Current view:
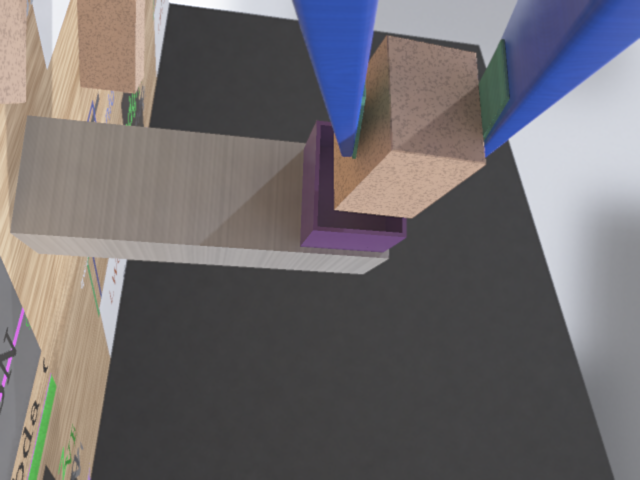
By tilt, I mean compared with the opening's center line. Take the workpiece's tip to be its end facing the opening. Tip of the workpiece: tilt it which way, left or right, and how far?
6° to the right

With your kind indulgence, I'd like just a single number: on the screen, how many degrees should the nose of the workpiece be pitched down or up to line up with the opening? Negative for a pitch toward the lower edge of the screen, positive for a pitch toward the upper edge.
+5°
